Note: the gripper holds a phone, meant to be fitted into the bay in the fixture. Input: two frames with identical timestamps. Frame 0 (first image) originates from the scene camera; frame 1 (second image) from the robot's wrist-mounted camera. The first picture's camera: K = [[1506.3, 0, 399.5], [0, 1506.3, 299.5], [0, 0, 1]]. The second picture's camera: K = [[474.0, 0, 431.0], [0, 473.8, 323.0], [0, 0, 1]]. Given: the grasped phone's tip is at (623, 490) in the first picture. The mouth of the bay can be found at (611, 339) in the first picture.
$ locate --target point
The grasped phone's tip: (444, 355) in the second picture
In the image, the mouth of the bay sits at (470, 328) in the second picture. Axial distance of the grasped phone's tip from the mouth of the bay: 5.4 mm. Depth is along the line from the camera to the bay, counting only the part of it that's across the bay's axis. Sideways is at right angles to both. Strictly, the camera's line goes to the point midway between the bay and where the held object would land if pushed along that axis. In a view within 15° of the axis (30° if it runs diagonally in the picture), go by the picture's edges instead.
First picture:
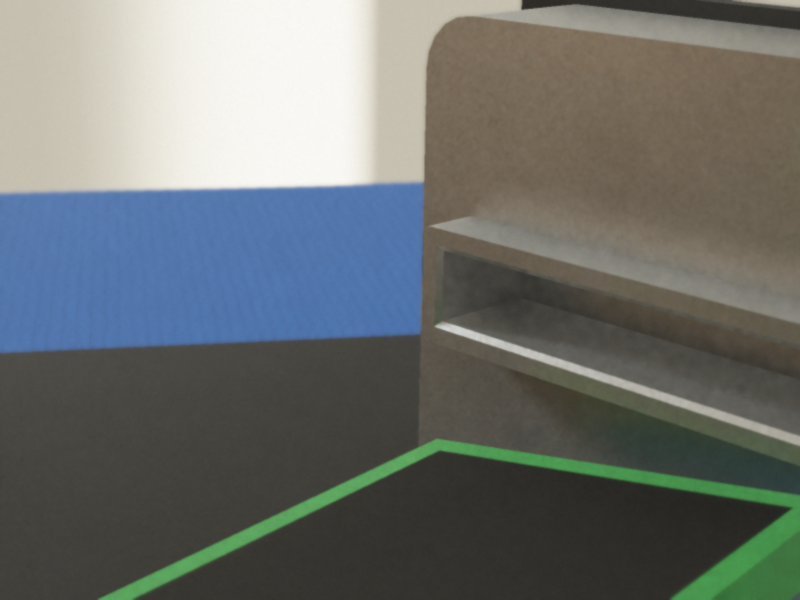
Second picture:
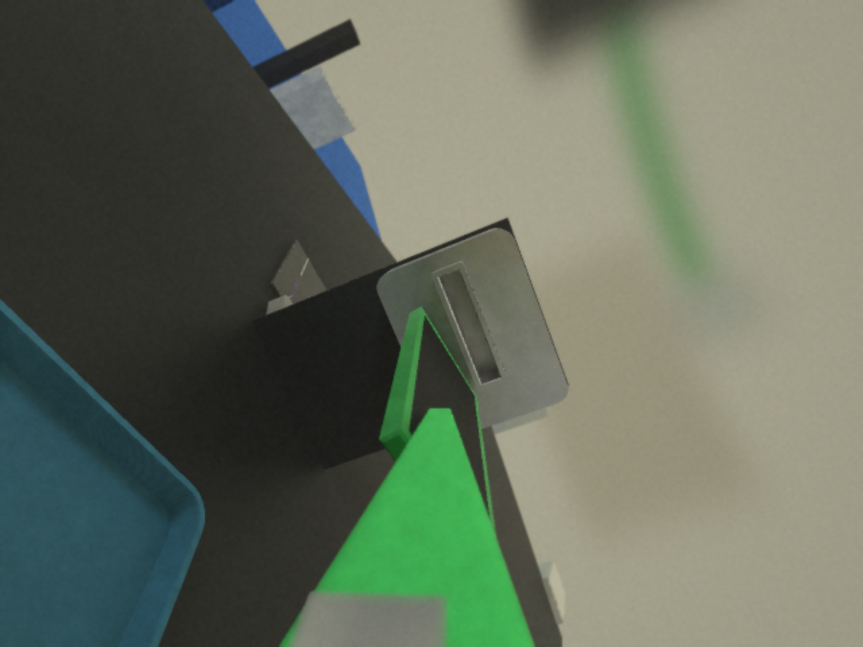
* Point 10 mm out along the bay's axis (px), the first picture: (562, 356)
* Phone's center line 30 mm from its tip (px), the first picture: (488, 572)
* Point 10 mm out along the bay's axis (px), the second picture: (470, 333)
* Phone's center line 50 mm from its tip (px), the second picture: (443, 399)
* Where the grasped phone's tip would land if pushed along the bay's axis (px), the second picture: (444, 352)
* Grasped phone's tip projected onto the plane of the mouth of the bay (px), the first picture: (648, 479)
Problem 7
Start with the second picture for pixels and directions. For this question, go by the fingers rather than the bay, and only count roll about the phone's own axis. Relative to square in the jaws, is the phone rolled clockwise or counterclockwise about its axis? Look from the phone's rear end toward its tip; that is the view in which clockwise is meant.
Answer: Counterclockwise
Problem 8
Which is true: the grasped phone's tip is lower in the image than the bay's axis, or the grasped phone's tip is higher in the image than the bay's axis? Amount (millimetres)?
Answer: Lower, 13.6 mm
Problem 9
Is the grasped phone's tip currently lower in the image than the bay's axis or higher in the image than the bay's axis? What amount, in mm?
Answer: Lower, 13.6 mm
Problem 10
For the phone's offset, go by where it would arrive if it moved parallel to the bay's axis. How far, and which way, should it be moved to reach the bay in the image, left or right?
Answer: 13.7 mm right
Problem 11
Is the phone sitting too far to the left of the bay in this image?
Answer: Yes
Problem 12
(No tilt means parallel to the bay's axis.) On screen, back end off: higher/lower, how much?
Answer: Lower, 6°
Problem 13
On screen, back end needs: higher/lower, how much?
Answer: Higher, 6°
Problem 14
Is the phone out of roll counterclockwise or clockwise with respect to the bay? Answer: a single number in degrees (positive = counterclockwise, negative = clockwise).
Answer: 8
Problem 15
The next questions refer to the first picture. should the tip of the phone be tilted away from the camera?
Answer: no
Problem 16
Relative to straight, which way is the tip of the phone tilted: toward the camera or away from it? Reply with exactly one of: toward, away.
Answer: away
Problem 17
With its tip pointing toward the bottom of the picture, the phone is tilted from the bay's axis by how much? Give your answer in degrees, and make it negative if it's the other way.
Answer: -3
